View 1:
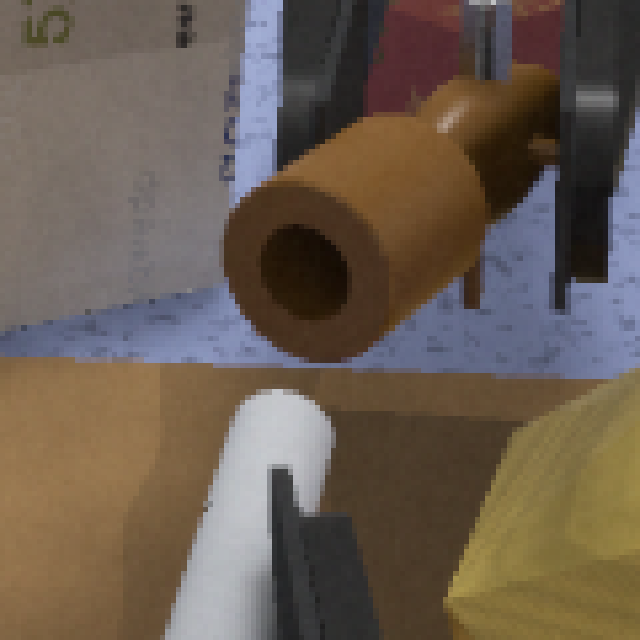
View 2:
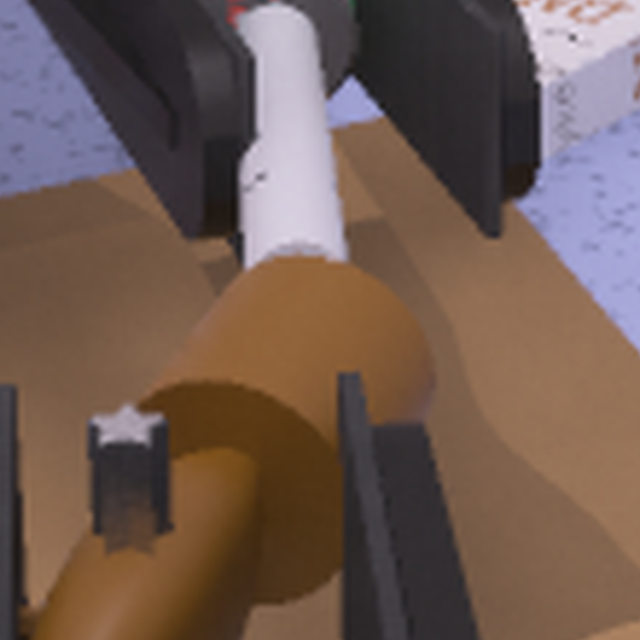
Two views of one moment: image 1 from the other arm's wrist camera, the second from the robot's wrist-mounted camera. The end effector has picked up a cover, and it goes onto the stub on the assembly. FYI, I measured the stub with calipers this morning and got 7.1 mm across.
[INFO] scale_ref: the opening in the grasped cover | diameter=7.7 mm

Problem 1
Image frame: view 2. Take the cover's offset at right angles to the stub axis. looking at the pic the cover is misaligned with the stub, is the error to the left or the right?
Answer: to the right
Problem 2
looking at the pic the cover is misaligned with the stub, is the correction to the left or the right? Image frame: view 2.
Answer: to the left
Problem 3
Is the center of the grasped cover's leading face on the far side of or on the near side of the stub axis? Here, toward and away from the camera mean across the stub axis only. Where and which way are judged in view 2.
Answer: Near side
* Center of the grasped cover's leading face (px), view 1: (304, 273)
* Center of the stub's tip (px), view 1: (281, 435)
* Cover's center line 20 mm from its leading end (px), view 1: (425, 186)
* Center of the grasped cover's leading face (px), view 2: (322, 359)
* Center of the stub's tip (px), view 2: (298, 290)
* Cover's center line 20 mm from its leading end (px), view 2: (208, 530)
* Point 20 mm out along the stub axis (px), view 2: (312, 432)
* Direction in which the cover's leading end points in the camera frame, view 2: [0.38, -0.35, 0.85]
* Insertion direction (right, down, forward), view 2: [0.02, -0.32, 0.95]
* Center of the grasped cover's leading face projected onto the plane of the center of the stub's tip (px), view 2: (309, 239)
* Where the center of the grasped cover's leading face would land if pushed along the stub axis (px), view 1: (270, 387)
